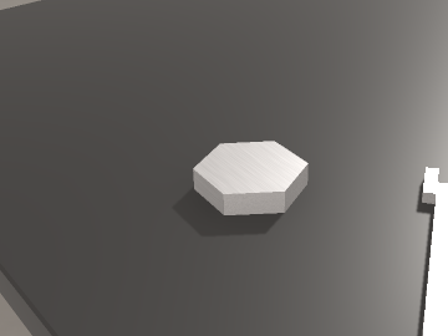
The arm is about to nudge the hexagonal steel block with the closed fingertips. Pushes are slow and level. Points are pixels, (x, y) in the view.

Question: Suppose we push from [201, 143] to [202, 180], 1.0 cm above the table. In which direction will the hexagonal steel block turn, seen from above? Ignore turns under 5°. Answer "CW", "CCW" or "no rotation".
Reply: CCW
